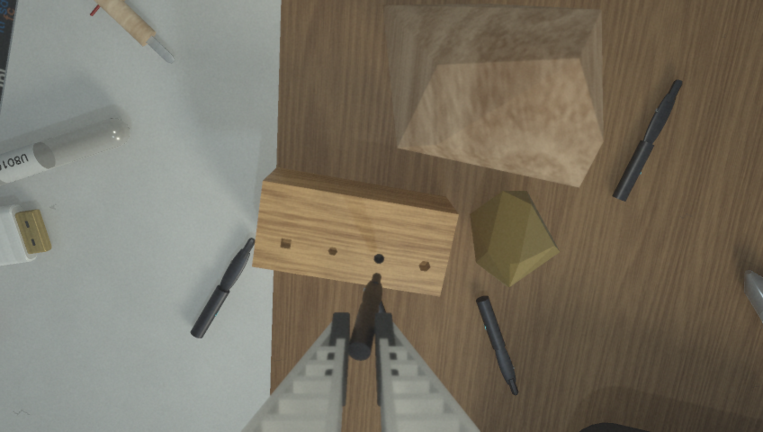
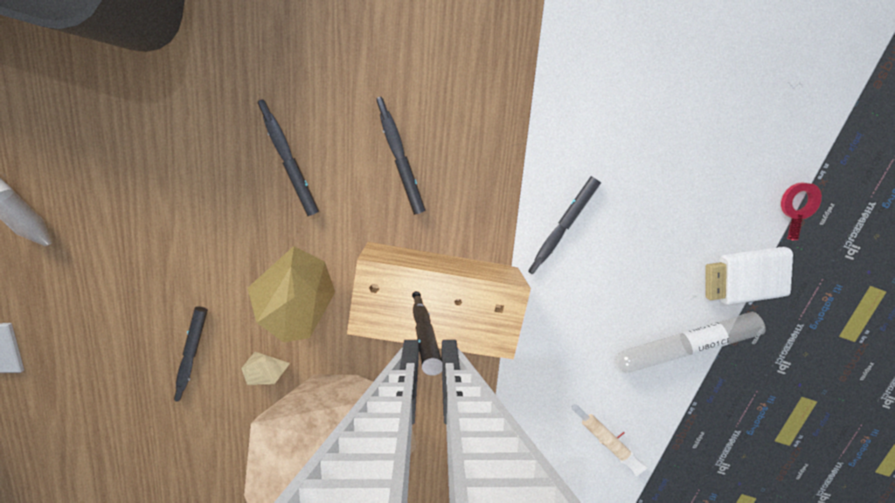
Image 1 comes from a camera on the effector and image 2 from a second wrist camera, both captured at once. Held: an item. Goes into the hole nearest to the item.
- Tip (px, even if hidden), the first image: (377, 276)
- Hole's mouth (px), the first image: (379, 258)
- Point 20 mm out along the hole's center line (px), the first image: (380, 277)
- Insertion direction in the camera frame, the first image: [-0.03, -0.26, 0.97]
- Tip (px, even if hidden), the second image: (417, 298)
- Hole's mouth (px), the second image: (416, 295)
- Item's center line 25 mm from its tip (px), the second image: (423, 323)
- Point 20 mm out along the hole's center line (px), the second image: (414, 313)
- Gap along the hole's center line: 11 mm
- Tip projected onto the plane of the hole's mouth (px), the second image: (418, 289)
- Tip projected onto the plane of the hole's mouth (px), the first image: (376, 265)
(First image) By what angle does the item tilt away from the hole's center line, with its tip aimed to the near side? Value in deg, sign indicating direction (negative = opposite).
-1
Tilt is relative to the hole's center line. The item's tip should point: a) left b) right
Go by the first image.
a
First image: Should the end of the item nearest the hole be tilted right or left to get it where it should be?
left
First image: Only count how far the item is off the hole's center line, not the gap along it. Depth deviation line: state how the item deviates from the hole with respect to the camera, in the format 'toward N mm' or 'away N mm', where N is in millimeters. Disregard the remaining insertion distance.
away 3 mm
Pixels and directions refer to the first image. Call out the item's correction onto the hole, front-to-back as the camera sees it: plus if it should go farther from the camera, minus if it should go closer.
-3 mm
